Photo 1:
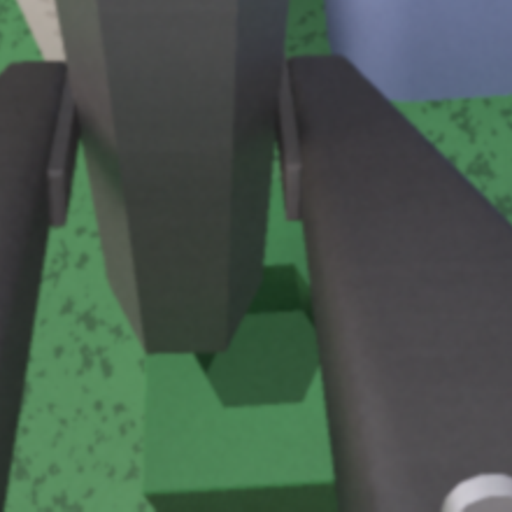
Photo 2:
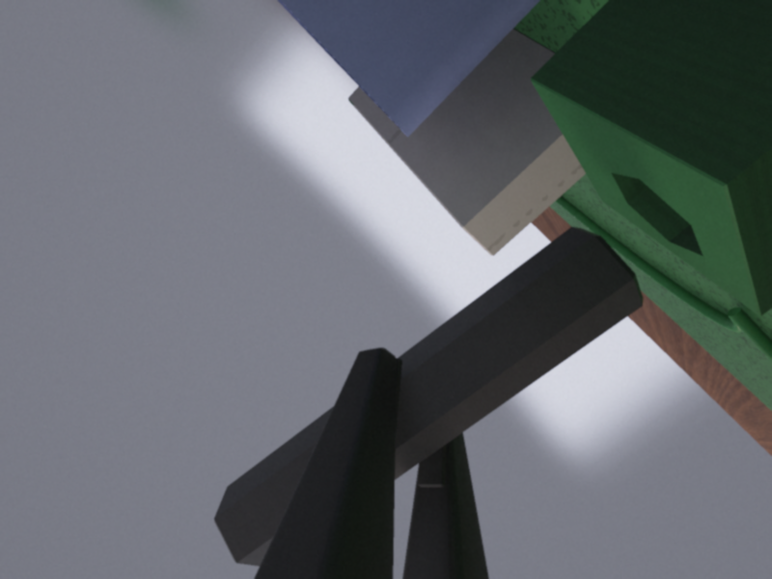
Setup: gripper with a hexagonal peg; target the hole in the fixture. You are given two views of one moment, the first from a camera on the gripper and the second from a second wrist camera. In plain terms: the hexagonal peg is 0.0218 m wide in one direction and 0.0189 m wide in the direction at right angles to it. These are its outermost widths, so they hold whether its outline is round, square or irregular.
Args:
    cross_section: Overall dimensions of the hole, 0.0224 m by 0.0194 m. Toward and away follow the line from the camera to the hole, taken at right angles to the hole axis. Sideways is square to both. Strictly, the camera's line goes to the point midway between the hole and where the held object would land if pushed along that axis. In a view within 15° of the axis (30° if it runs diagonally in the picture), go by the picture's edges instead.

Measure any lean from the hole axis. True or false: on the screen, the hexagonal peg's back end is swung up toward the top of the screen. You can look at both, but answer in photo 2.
True
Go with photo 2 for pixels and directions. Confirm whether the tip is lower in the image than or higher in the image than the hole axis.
lower
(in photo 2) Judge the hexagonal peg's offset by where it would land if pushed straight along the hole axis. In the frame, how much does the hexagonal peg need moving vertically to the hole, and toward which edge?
1.7 mm, toward the top edge
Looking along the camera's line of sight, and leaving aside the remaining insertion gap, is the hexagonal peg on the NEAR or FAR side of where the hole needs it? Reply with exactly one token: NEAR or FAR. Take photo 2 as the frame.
FAR
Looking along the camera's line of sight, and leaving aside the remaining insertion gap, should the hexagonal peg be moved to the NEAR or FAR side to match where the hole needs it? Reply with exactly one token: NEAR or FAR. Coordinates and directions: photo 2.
NEAR
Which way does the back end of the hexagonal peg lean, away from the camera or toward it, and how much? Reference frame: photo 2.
Toward the camera, 6 degrees.
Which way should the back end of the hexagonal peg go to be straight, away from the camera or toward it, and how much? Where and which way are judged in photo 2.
Away from the camera, 6 degrees.
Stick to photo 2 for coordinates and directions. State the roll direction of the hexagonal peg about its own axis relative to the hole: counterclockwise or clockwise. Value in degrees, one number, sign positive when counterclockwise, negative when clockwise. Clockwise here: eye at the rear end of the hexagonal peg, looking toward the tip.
0
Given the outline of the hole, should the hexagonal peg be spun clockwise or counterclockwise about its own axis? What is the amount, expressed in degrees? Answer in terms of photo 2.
0°
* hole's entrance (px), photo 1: x=259, y=333
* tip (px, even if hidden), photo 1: x=185, y=285
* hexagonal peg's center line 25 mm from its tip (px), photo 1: x=182, y=216
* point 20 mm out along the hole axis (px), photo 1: x=246, y=286
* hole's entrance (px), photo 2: x=655, y=212
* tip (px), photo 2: x=611, y=261
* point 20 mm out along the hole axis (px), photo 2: x=569, y=284
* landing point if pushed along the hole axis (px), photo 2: x=652, y=227
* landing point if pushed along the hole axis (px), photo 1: x=195, y=309
